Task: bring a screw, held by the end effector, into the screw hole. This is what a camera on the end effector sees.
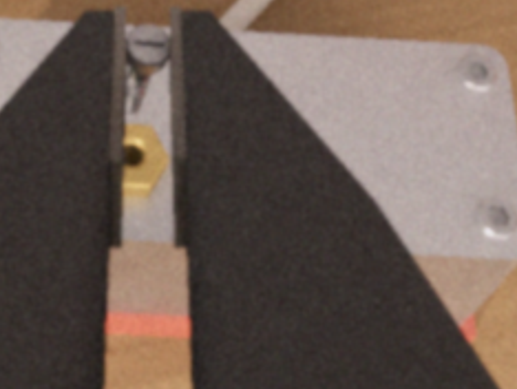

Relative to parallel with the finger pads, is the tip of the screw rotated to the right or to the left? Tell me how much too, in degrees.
left, 8°
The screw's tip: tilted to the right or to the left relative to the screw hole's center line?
left
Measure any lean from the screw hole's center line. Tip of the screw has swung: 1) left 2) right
1
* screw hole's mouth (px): (132, 153)
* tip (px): (129, 106)
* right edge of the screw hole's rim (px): (144, 155)
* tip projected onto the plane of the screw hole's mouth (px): (124, 158)
